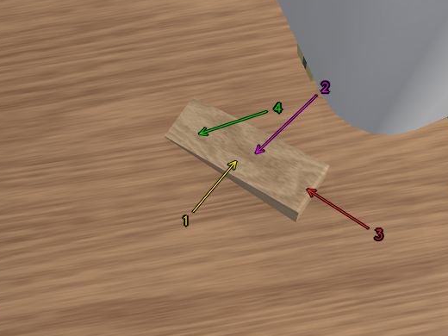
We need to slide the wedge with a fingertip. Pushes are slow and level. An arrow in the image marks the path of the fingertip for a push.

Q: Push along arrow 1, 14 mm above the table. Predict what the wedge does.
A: It slides, and turns clockwise by about 20° (seen from above).
